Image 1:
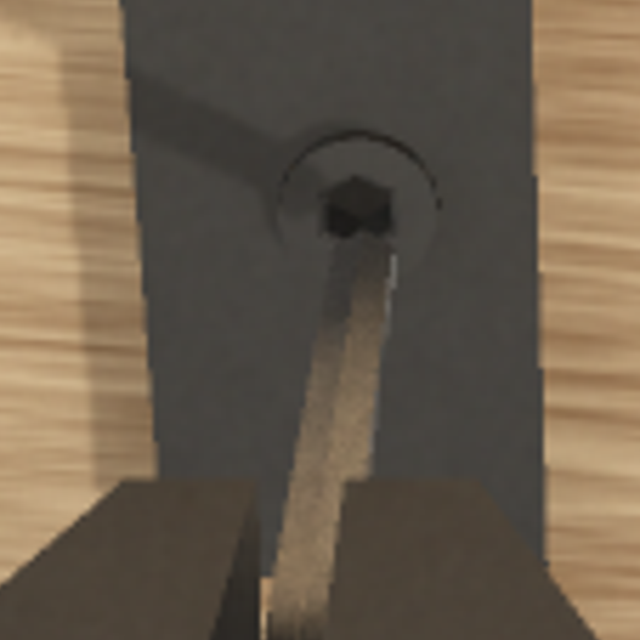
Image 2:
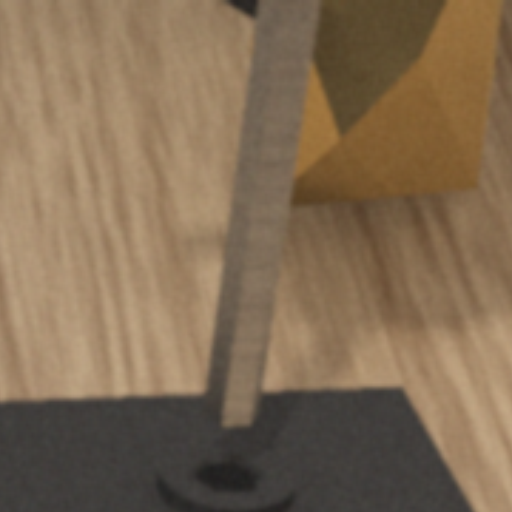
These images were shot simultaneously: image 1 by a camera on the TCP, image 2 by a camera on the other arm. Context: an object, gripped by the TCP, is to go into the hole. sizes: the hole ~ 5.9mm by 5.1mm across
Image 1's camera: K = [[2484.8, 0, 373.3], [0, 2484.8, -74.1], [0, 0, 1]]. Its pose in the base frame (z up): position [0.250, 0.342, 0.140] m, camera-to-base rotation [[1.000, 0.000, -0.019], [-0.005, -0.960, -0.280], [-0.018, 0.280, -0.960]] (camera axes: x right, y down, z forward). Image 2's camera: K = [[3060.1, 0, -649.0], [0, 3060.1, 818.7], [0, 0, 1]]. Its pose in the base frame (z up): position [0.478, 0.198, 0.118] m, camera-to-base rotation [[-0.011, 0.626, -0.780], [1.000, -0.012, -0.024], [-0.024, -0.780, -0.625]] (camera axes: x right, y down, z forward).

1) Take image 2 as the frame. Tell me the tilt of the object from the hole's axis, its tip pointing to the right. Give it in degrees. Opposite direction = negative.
2
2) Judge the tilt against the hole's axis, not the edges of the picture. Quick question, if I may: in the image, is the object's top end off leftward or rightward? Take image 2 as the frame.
It is off 2° leftward.
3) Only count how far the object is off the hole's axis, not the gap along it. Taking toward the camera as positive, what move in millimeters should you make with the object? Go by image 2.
-1 mm
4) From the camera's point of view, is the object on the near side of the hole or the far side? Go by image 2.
The near side.
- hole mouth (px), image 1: (357, 214)
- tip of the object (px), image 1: (363, 259)
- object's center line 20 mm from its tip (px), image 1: (343, 392)
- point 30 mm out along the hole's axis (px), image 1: (345, 402)
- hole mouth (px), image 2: (227, 473)
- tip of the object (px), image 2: (230, 416)
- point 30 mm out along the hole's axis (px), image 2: (283, 165)
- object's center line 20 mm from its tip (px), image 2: (260, 205)
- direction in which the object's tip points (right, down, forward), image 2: [0.04, 0.81, 0.59]
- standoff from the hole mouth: 6 mm
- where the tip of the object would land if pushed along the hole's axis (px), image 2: (219, 477)
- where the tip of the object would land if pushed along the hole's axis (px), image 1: (365, 225)
